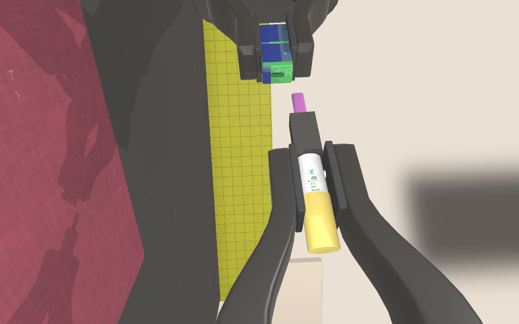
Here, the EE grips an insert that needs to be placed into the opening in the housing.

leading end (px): (297, 94)
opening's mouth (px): (277, 75)
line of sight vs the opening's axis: 40.7°
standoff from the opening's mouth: 3 mm
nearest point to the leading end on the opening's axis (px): (278, 80)
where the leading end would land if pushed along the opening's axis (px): (296, 89)
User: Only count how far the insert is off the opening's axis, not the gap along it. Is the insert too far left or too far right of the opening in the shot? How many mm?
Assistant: Right, 6 mm
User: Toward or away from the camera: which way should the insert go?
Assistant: Toward the camera
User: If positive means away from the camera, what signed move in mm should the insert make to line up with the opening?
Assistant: -7 mm
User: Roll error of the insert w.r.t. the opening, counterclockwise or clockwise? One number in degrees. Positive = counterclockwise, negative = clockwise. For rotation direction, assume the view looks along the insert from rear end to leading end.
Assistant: 1.1
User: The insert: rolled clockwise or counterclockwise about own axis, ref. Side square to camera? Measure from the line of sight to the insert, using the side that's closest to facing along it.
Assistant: clockwise
